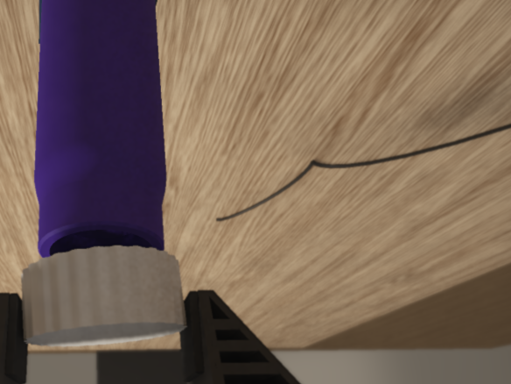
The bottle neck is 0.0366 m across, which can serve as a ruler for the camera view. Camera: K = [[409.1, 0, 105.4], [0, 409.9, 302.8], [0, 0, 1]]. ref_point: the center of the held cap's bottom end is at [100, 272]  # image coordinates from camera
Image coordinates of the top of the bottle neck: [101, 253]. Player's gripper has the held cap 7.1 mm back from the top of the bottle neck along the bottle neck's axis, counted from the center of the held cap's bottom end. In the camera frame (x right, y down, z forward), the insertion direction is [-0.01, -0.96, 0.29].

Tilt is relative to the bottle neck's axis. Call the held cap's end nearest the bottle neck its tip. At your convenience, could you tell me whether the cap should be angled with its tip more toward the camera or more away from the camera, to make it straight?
Away

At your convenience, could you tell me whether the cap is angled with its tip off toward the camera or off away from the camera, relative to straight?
Toward

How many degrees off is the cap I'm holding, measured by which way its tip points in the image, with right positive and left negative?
-4°

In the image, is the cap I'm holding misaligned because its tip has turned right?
No

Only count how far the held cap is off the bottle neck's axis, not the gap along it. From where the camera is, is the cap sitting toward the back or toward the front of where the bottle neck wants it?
front

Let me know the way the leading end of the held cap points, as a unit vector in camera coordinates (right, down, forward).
[-0.09, -0.98, 0.20]

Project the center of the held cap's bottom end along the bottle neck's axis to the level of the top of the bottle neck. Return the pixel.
[100, 249]

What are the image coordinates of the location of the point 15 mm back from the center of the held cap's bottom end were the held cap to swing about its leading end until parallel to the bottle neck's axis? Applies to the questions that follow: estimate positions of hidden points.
[100, 325]
